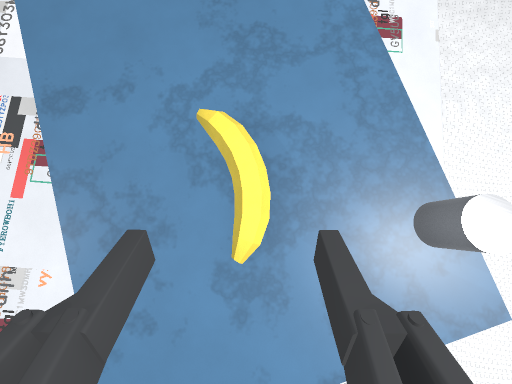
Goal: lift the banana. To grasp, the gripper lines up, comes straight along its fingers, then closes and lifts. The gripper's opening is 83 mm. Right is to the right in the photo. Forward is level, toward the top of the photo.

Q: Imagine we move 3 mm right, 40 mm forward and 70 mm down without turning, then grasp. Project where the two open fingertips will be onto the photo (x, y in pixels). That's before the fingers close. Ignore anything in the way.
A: (195, 190) and (296, 190)

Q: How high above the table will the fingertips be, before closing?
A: 14 mm

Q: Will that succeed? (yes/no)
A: yes
